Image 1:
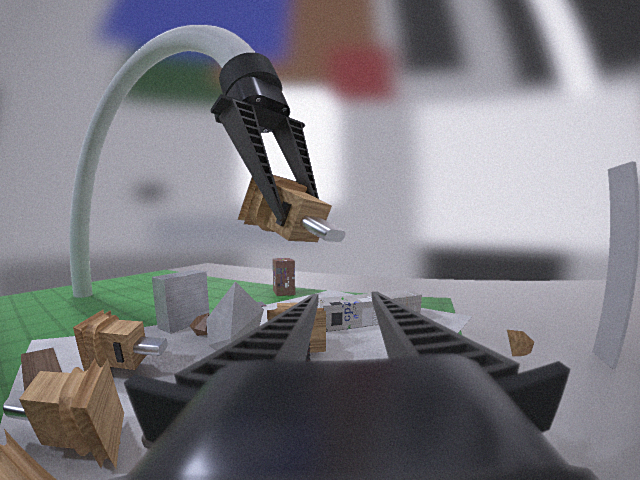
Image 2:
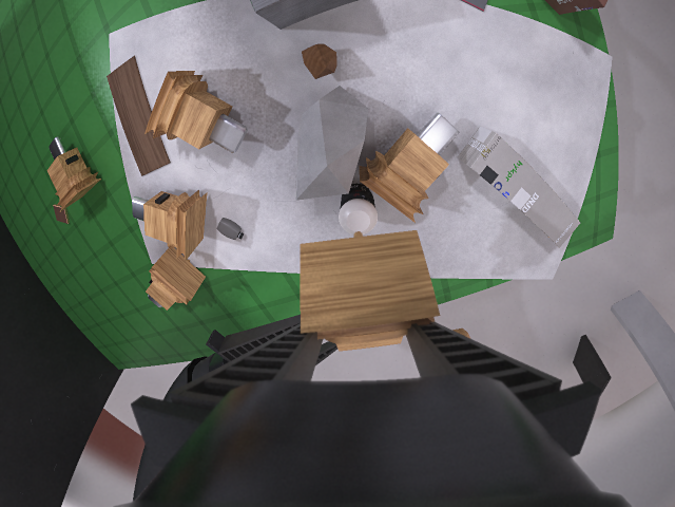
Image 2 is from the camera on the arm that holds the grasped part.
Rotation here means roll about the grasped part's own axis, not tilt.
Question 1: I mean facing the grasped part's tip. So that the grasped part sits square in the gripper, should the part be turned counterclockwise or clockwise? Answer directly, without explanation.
counterclockwise

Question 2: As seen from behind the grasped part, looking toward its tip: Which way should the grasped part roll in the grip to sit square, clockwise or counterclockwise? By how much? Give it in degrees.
5 degrees clockwise

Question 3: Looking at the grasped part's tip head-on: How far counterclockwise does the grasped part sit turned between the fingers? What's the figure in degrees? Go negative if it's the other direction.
-5

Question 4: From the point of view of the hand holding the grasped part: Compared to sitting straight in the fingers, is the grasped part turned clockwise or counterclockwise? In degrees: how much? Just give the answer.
5 degrees counterclockwise
